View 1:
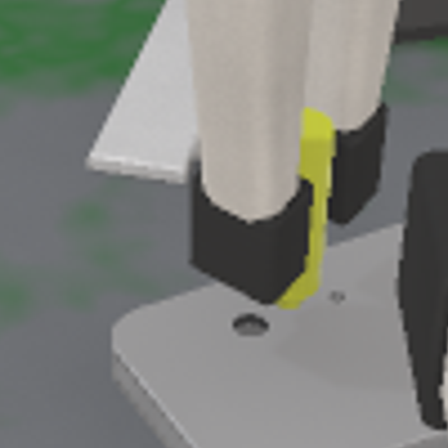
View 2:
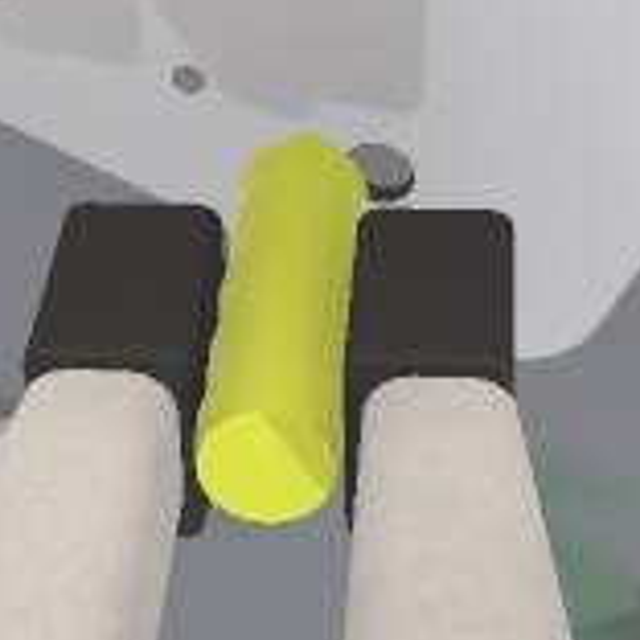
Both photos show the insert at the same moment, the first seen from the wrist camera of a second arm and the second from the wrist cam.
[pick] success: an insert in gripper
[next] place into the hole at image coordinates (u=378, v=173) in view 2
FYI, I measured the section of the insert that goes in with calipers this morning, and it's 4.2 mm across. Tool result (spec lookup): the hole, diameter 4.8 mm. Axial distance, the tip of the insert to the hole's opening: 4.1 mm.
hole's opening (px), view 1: [250, 325]
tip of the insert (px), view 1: [288, 299]
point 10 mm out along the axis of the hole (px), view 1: [253, 270]
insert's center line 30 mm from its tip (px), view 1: [301, 151]
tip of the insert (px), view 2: [307, 158]
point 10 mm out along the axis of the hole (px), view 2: [348, 261]
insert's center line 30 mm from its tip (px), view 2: [272, 422]
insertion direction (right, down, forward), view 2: [0.17, -0.66, 0.73]
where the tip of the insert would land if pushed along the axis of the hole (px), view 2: [321, 124]
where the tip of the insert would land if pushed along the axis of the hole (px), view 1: [287, 321]
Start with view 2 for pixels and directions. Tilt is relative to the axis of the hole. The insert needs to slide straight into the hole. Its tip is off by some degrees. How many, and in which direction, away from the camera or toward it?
8 degrees, away from the camera.
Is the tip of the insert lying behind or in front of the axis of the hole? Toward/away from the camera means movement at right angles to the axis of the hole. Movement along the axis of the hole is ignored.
in front
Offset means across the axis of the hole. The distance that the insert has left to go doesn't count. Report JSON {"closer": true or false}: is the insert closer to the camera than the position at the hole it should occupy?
{"closer": true}
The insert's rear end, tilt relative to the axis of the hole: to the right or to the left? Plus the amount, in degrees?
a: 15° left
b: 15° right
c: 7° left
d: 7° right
d
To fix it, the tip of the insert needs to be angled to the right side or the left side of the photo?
It needs to be angled to the right side.
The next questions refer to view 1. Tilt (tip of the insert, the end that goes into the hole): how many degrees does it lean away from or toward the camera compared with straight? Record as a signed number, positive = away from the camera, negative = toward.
11°
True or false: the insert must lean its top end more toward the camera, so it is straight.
False
